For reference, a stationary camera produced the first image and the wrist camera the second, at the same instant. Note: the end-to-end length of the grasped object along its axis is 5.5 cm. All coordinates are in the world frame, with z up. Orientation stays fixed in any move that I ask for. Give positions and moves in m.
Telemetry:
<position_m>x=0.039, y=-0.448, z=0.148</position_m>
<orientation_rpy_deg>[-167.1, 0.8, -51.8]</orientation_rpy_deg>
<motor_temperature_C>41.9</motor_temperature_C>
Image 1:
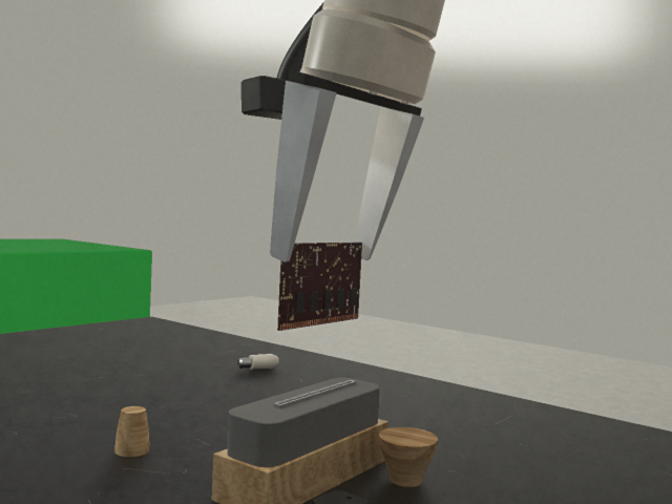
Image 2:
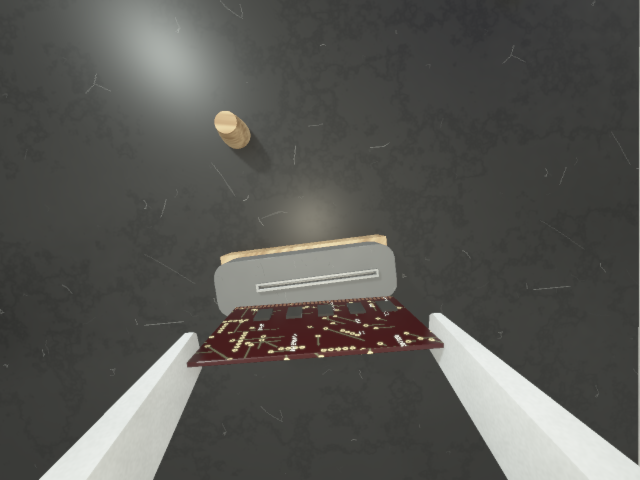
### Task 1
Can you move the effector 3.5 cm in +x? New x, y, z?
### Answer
x=0.074, y=-0.448, z=0.148
